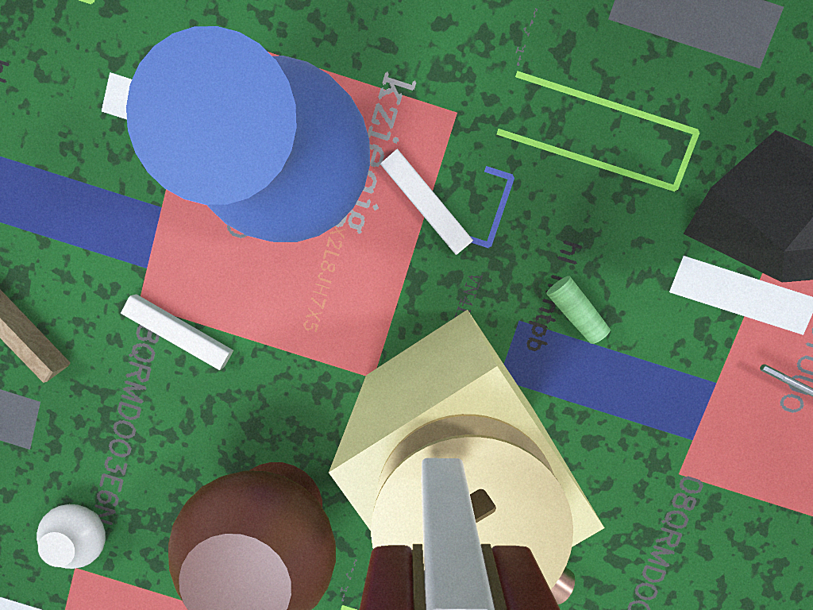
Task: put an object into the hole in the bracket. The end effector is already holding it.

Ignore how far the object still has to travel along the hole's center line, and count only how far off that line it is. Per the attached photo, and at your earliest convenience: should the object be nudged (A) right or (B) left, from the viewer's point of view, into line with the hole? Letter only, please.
A
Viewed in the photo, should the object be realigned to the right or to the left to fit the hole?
Right
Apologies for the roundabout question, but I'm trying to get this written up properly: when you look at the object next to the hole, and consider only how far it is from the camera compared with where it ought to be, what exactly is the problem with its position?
It's too close to the camera
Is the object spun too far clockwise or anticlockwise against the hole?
clockwise
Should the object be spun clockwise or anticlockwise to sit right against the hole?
anticlockwise
